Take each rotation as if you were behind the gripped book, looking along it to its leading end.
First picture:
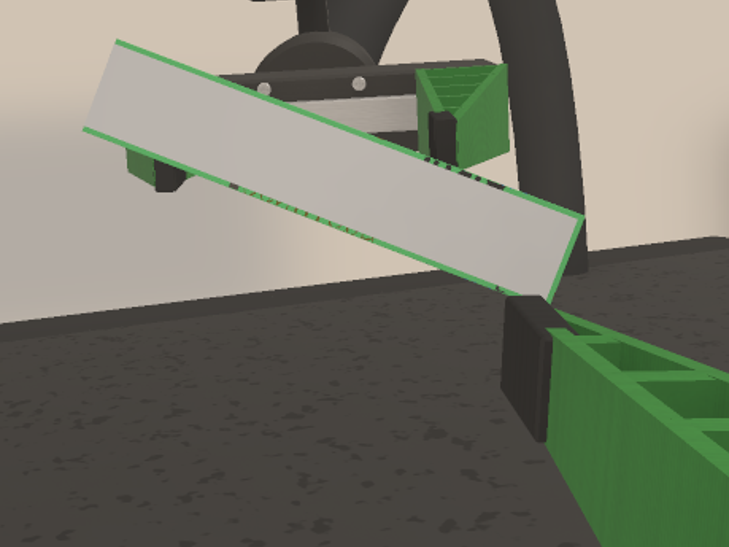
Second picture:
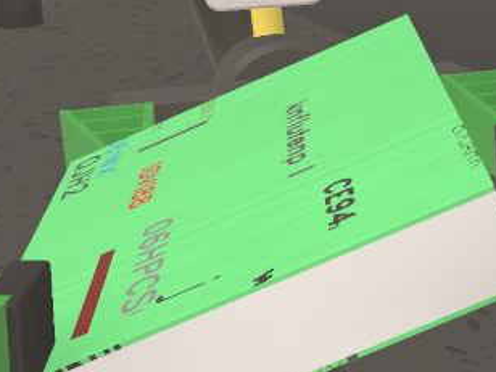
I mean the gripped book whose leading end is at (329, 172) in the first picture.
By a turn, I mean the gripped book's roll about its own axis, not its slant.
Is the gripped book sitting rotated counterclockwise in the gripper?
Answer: yes
